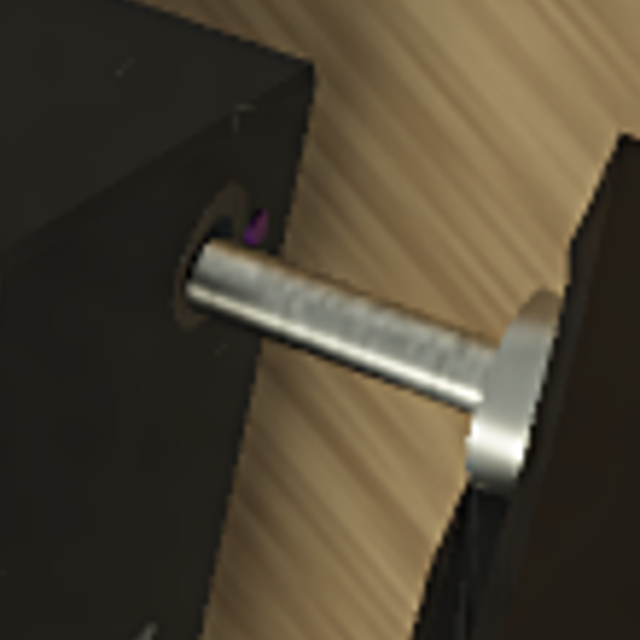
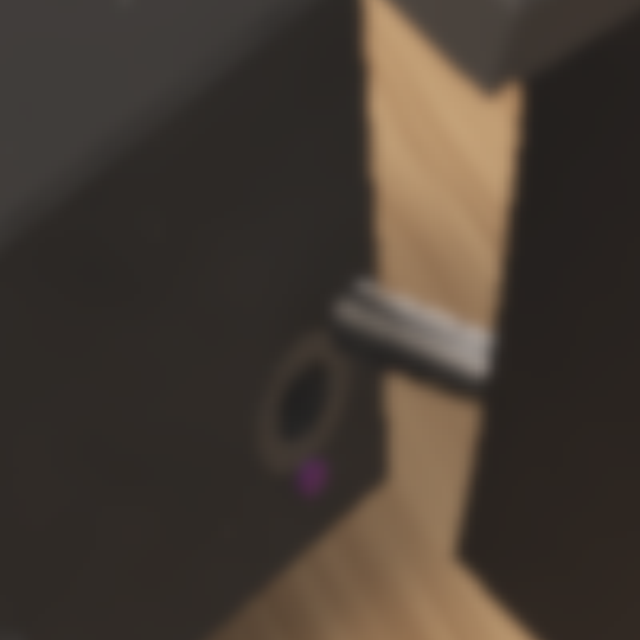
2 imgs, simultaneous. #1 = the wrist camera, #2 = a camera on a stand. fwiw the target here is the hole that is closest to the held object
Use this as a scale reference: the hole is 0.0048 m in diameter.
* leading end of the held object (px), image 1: (196, 269)
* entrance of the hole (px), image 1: (211, 256)
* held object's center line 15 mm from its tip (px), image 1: (456, 366)
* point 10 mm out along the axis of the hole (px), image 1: (376, 317)
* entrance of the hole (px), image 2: (303, 401)
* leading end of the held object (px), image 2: (343, 313)
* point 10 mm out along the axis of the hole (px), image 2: (454, 466)
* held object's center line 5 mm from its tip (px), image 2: (419, 345)
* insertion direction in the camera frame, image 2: [-0.82, -0.37, 0.44]
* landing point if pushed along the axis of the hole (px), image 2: (318, 303)
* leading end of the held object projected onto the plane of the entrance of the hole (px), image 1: (168, 259)
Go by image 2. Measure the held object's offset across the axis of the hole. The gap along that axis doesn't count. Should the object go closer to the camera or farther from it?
Farther
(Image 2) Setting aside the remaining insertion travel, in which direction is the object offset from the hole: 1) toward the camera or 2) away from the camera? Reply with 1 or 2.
1
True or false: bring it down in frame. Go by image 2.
True
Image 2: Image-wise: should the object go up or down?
Down
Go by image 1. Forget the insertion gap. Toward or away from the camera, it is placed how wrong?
Too much toward the camera
